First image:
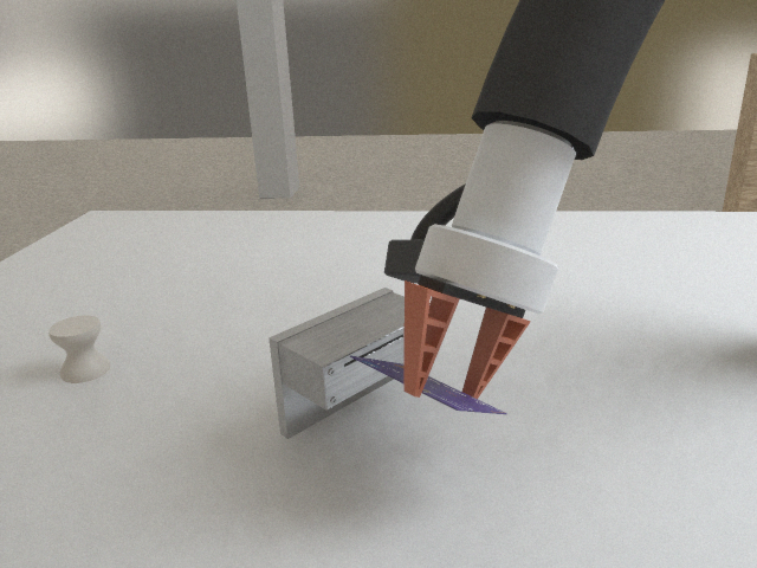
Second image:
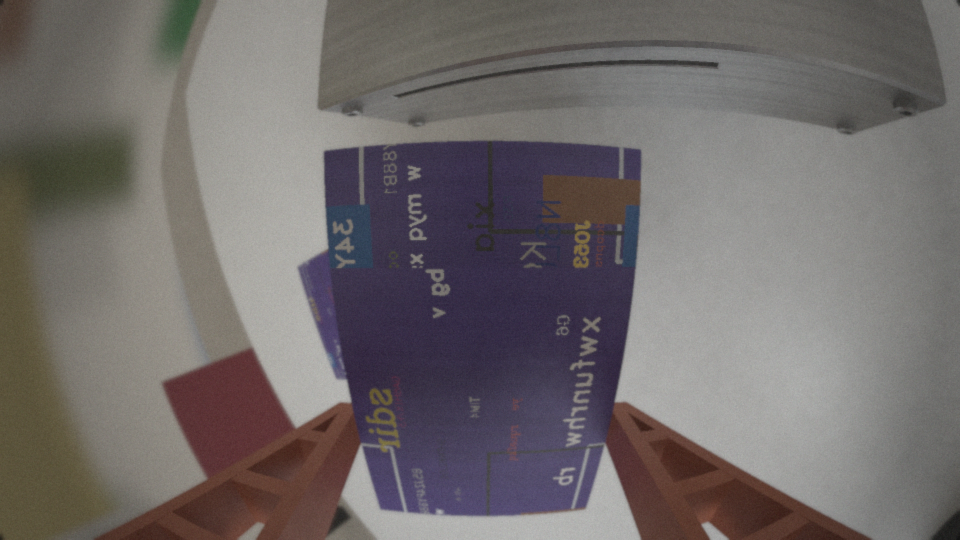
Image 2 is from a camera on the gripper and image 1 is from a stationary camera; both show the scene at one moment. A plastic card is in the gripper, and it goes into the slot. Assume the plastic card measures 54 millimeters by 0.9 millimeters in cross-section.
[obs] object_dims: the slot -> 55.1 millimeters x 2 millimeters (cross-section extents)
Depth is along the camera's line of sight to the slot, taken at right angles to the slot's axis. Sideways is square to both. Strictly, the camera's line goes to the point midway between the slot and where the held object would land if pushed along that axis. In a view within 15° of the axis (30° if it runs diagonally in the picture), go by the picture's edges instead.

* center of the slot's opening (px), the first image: (375, 349)
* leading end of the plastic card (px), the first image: (377, 360)
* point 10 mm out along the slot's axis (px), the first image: (385, 354)
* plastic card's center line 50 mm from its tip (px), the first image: (435, 388)
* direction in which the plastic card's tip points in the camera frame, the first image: [-0.69, -0.27, 0.67]
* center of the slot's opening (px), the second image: (529, 70)
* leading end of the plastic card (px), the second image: (482, 140)
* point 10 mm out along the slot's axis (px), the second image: (530, 132)
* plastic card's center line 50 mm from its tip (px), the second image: (483, 412)
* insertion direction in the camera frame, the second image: [0.00, -0.97, -0.23]
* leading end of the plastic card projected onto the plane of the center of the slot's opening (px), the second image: (482, 78)
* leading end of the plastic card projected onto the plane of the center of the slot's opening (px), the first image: (366, 354)
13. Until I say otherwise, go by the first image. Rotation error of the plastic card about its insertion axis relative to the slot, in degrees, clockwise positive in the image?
+30
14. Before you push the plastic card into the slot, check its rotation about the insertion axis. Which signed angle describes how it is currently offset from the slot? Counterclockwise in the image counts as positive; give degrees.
-30°
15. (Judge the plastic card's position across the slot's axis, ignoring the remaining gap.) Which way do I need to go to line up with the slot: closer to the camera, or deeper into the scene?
Deeper into the scene.
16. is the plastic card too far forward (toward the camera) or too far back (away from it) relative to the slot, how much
too far forward, 6.2 mm
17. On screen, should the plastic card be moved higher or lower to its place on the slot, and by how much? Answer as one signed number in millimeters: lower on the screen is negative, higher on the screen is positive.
+5.6 mm
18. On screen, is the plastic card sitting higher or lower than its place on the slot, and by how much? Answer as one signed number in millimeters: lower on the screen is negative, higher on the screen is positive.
-5.6 mm
